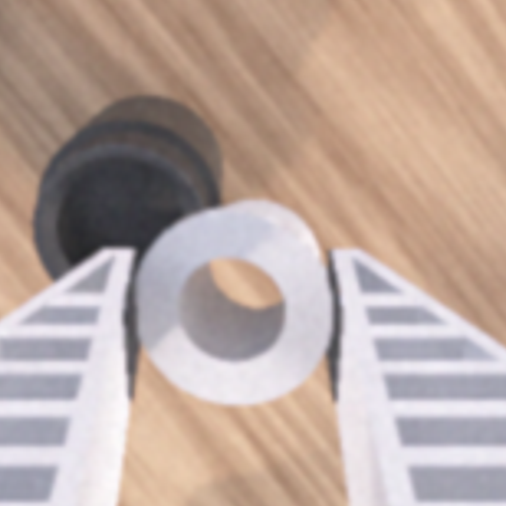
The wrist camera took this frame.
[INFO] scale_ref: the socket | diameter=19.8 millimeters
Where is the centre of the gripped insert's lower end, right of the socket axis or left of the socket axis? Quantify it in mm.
right, 21.0 mm

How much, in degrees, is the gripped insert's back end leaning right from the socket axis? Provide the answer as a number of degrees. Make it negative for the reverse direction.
-10

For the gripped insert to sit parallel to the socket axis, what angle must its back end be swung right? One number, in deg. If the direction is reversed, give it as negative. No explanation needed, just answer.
10

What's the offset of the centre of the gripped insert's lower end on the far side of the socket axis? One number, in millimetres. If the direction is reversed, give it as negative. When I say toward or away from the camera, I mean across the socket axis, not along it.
0.5

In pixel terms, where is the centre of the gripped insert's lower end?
(256, 262)

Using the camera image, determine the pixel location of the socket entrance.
(119, 232)

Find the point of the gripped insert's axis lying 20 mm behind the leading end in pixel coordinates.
(234, 305)

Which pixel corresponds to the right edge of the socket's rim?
(184, 243)

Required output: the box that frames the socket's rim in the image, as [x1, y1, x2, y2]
[54, 167, 184, 294]

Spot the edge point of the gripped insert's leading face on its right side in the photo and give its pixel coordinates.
(318, 276)

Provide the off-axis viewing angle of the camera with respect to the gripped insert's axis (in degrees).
18°

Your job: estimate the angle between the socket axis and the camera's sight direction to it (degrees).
16°

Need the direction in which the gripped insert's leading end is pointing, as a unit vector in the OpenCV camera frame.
[0.17, -0.24, 0.96]

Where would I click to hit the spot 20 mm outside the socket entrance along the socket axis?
(101, 271)
